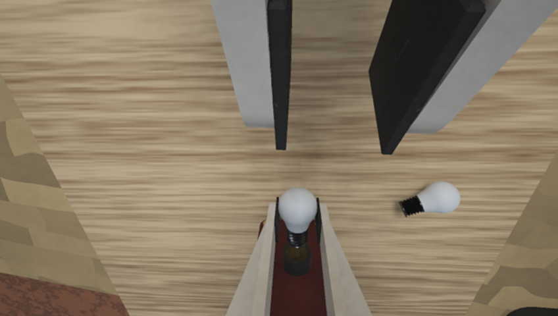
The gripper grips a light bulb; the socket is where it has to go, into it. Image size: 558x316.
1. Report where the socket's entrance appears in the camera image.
[296, 252]
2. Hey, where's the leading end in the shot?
[297, 240]
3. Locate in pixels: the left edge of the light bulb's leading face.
[287, 240]
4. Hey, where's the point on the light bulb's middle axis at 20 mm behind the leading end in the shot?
[297, 214]
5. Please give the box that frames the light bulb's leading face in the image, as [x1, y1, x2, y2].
[287, 233, 307, 248]
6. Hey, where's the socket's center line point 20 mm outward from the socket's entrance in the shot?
[297, 227]
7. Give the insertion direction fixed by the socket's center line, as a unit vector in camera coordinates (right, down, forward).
[0.02, 0.87, 0.49]
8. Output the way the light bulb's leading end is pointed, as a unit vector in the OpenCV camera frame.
[0.02, 0.88, 0.48]
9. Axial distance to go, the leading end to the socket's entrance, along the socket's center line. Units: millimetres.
9.3 mm
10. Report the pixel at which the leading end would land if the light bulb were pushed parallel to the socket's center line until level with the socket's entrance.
[296, 251]
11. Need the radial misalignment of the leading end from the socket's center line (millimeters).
0.1
